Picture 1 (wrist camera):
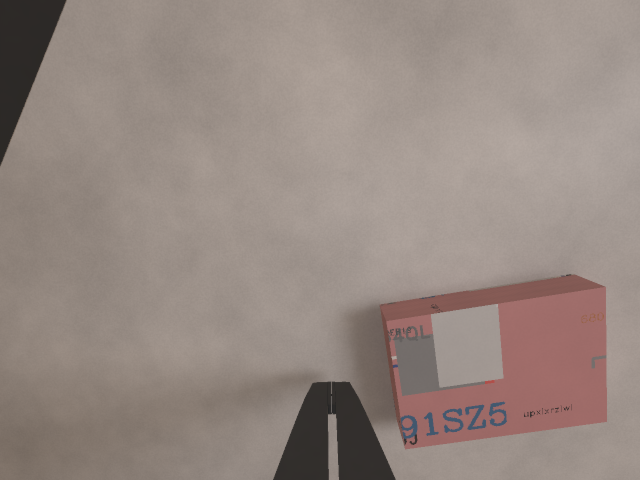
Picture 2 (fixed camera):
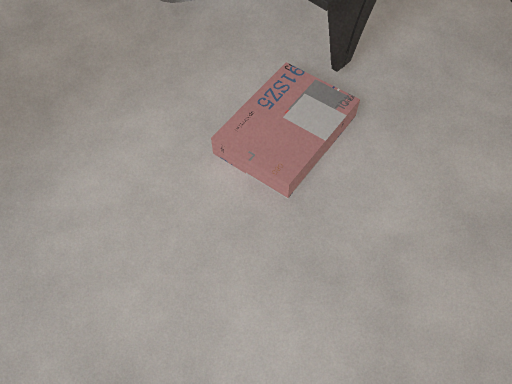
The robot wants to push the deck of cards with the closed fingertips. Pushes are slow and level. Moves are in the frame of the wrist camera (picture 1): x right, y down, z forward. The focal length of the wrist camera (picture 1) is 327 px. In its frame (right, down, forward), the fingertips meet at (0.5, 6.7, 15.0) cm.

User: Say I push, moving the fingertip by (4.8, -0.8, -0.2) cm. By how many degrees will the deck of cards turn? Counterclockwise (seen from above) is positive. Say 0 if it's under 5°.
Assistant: 0
